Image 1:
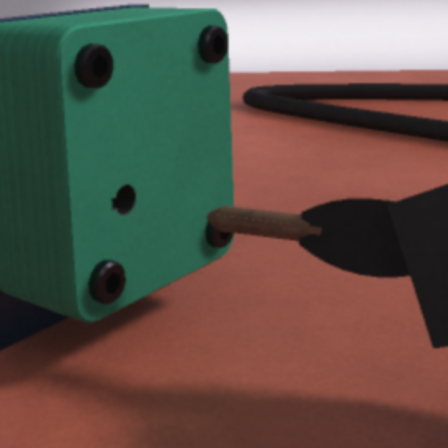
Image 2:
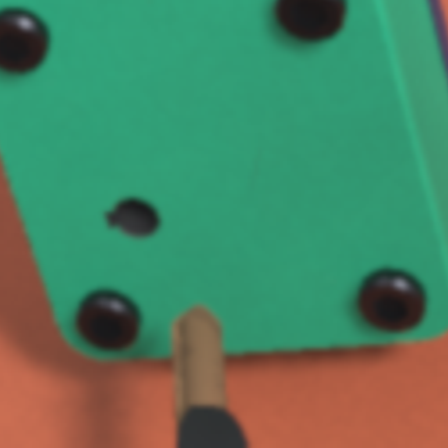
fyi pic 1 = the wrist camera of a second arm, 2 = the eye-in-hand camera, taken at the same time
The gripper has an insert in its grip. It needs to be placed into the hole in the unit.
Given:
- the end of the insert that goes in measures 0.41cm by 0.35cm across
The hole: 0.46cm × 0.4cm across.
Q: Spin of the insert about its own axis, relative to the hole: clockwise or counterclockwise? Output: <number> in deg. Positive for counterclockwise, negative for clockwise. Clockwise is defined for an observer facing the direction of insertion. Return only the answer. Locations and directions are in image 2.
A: -17

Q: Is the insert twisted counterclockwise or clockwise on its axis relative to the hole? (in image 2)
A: clockwise

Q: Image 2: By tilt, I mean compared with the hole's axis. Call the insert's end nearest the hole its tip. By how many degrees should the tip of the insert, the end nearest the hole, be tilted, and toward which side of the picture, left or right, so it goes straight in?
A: 11° to the right

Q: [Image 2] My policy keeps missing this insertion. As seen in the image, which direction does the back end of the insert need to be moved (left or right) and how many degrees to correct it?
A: Left, 11 degrees

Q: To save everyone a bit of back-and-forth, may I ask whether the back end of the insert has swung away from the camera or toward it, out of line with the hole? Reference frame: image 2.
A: Toward

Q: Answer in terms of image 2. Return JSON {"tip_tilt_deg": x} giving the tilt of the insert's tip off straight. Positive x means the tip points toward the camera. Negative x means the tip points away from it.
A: {"tip_tilt_deg": -6}

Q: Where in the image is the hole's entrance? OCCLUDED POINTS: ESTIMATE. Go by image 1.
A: (125, 199)

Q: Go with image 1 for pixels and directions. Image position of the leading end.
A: (209, 217)

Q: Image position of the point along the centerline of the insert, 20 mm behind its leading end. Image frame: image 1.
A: (352, 234)

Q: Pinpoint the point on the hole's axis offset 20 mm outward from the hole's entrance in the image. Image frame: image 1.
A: (243, 225)

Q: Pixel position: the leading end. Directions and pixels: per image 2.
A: (199, 312)

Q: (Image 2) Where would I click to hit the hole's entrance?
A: (135, 218)

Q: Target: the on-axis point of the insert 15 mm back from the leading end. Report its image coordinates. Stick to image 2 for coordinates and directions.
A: (206, 442)

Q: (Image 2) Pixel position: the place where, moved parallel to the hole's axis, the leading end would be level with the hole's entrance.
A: (217, 236)

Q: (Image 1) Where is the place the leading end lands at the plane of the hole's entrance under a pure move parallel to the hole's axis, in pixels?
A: (158, 205)

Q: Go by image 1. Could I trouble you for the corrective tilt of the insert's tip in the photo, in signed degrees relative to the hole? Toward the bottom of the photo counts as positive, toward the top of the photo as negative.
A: -5°
